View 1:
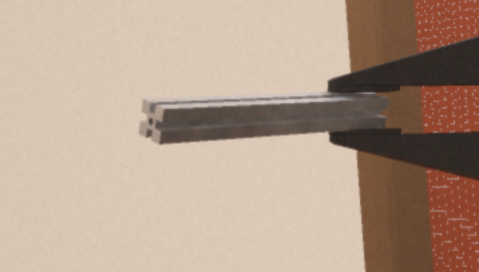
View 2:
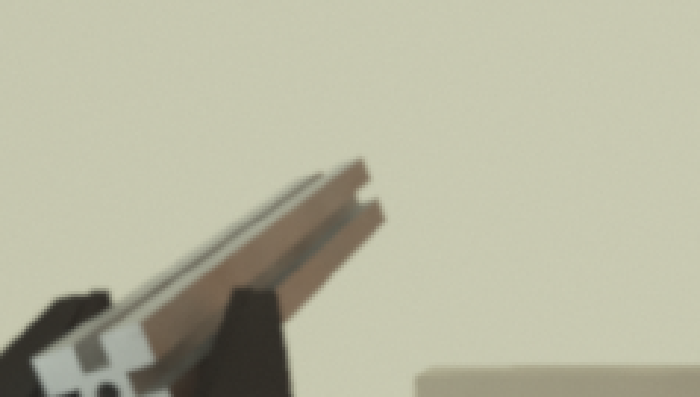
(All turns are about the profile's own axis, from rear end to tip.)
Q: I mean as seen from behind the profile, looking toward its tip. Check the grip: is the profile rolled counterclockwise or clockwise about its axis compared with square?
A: Counterclockwise

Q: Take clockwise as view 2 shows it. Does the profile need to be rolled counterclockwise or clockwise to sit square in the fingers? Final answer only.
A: Clockwise

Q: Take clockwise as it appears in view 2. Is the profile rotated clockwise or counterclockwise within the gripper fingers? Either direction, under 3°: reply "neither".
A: Counterclockwise
